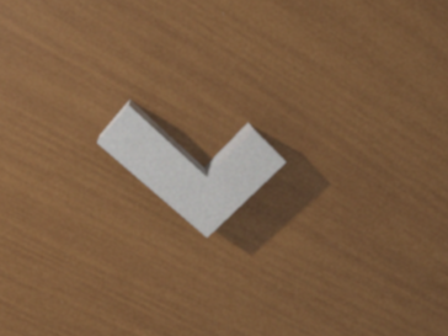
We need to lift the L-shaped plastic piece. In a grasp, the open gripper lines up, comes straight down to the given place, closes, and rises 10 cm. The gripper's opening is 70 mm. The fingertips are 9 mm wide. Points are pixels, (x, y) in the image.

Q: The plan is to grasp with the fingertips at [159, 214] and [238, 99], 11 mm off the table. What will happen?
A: It's held firmly, and lifts cleanly.
